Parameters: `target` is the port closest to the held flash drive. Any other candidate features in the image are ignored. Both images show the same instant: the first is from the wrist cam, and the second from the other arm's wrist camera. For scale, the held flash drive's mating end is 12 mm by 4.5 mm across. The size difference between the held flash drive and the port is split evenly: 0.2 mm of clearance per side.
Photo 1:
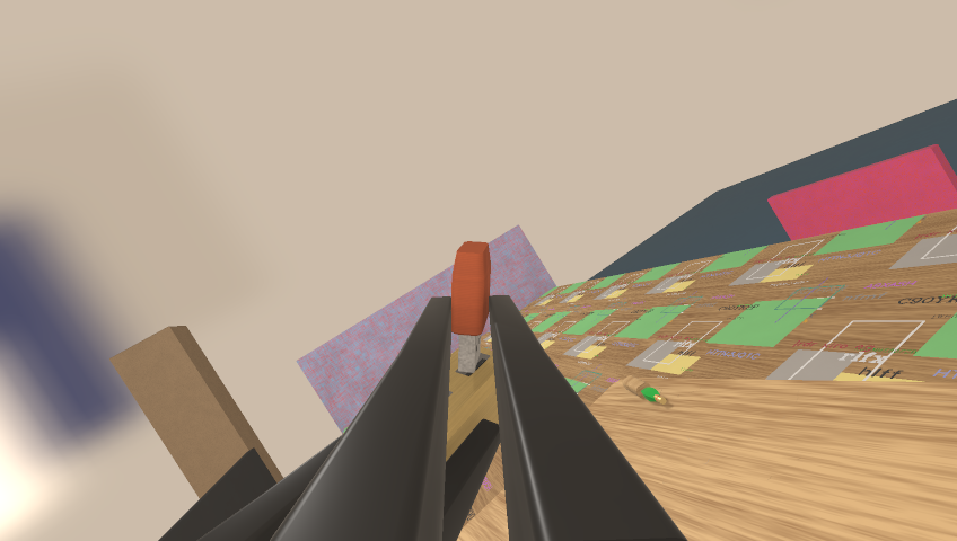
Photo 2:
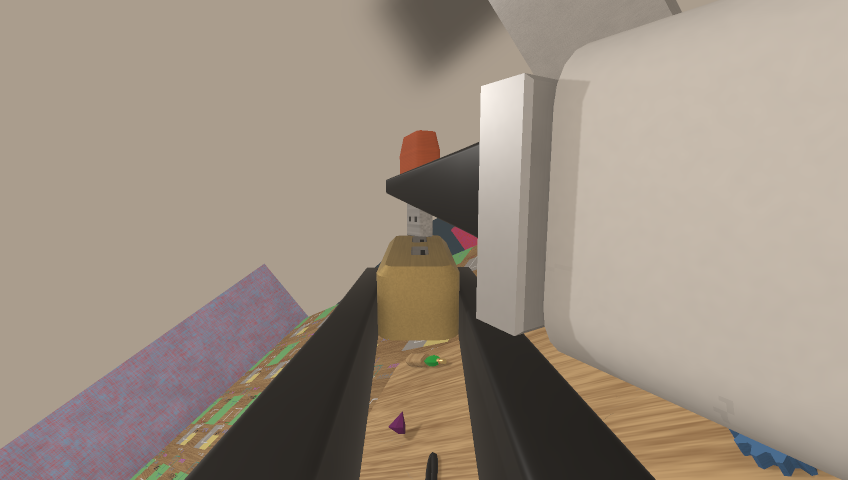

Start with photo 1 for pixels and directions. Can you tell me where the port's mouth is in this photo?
(473, 363)

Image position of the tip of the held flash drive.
(469, 362)

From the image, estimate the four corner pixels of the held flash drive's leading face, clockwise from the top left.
(465, 352), (480, 353), (474, 373), (457, 371)

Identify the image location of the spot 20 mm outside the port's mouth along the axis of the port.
(472, 299)

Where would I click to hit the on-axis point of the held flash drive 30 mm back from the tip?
(472, 259)

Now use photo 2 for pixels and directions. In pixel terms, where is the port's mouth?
(419, 239)

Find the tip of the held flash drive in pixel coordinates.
(419, 236)

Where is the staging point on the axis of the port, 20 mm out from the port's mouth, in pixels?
(419, 180)

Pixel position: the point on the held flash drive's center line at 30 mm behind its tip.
(419, 145)

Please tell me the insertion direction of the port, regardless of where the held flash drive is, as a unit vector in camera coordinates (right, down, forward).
[0.00, 0.99, 0.16]

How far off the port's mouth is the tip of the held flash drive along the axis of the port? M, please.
0.0014 m

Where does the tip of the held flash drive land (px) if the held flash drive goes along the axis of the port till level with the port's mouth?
(419, 240)

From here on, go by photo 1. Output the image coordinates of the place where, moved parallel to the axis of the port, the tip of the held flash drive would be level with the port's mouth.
(469, 366)

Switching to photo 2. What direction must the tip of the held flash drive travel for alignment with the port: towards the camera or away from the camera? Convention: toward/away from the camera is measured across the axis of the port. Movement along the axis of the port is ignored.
away

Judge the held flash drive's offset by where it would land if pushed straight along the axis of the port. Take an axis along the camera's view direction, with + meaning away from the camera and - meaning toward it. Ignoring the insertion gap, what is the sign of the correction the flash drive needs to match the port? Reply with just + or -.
+

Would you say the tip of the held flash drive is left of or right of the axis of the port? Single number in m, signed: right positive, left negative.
-0.0001

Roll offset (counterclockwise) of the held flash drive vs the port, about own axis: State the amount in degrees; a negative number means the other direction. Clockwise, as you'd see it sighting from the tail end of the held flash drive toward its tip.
22

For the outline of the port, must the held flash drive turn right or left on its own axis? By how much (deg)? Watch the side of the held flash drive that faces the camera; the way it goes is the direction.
left, 22 deg

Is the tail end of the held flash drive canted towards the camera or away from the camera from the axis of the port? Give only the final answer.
away

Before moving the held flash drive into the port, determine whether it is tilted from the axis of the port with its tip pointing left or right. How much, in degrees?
0 deg

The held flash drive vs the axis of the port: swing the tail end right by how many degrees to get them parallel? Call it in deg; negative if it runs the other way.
0

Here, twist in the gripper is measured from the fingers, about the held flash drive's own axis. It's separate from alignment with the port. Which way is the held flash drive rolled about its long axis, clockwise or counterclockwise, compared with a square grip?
clockwise

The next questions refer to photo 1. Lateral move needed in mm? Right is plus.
1.1 mm

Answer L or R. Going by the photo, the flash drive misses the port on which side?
L

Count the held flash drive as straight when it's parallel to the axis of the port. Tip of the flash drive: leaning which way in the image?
Left

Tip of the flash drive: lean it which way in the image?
Right
